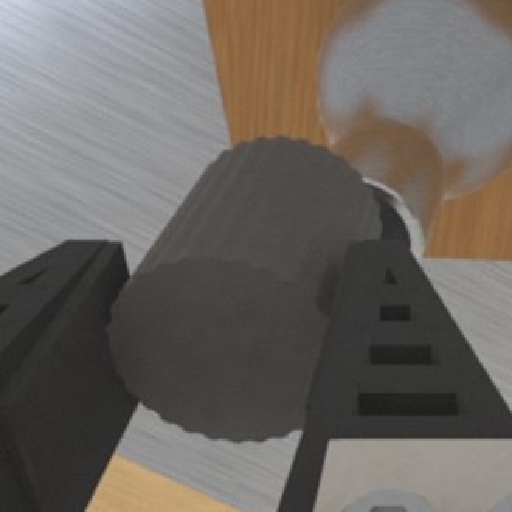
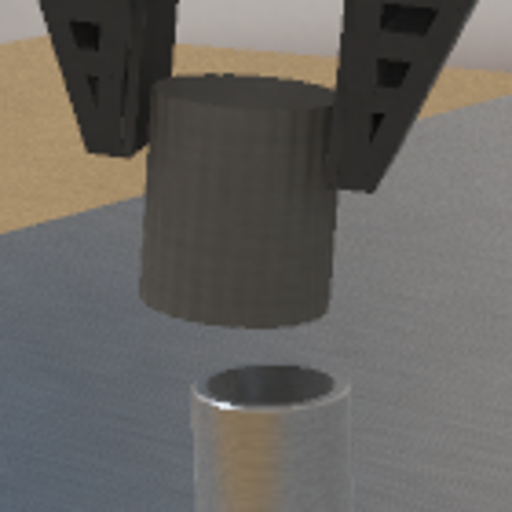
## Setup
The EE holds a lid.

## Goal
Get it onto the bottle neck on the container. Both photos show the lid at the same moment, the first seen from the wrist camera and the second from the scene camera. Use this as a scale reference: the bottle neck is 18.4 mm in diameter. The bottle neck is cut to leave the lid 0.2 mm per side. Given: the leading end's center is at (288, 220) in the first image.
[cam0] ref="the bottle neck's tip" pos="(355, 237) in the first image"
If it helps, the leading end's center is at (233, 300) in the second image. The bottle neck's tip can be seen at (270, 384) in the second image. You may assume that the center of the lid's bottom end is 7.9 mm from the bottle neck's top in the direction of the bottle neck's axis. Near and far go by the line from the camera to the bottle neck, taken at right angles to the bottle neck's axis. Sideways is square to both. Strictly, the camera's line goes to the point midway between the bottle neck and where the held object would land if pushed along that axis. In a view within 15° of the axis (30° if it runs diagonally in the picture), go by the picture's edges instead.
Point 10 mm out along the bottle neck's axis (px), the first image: (333, 281)
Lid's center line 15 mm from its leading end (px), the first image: (255, 291)
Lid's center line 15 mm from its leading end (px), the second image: (242, 178)
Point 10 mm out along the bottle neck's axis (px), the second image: (268, 301)
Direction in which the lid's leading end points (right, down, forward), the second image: [-0.04, 0.98, 0.20]
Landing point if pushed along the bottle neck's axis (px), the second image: (235, 364)
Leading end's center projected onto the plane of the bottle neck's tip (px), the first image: (308, 188)

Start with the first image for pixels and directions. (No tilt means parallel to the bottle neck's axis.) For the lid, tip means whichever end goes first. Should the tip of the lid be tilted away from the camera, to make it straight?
No

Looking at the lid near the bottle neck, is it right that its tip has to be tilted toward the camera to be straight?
Yes

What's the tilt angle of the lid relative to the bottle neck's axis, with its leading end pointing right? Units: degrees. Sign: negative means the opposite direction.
-5

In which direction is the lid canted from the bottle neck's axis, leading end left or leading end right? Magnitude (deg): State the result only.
5 degrees left

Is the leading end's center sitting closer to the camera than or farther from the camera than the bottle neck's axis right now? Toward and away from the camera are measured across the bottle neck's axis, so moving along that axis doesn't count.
Closer

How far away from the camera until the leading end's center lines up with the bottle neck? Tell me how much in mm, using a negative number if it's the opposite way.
+3.4

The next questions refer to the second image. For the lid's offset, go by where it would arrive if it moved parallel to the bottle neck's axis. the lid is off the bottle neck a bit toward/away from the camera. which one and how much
away, 8.1 mm

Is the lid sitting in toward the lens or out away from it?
out
